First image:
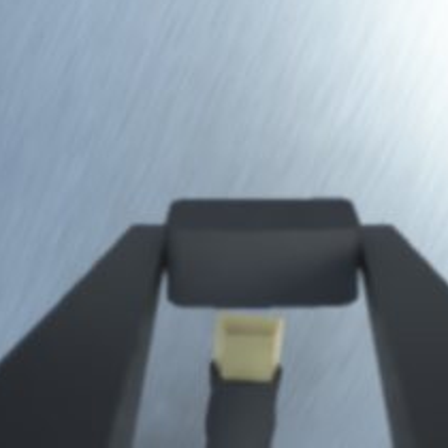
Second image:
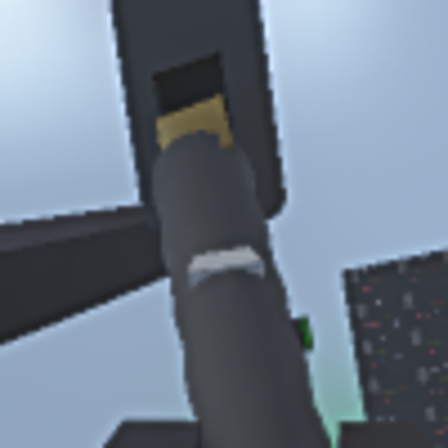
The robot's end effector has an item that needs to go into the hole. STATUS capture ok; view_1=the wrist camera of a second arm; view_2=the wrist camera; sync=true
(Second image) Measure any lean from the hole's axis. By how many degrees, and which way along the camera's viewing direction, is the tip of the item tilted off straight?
4° toward the camera
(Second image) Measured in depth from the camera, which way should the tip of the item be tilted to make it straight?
Away from the camera
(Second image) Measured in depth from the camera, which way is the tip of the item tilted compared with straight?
Toward the camera
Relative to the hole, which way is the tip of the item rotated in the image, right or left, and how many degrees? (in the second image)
Left, 5 degrees
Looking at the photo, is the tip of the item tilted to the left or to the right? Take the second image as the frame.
To the left.
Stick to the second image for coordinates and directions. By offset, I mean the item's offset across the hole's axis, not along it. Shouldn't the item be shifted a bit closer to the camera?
Yes
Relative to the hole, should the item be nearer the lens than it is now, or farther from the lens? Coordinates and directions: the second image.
Nearer
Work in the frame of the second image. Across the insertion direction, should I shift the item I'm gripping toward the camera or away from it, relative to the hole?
I should shift it toward the camera.
